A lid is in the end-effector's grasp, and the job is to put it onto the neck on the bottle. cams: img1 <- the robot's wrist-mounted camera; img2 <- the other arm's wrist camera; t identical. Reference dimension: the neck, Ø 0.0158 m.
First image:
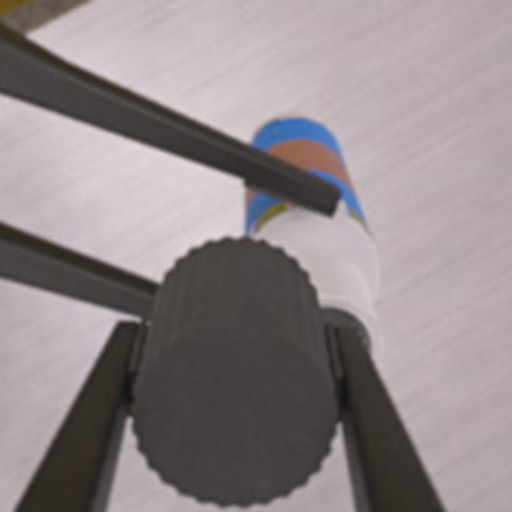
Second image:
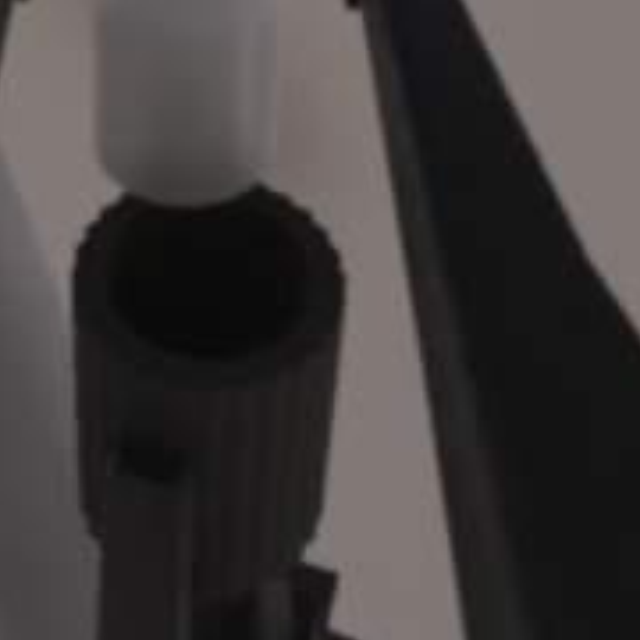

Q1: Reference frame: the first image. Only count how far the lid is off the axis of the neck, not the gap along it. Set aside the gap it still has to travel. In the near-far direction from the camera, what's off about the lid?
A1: It's too near the camera.

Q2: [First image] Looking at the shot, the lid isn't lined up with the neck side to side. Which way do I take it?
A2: Right

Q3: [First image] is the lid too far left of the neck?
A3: yes
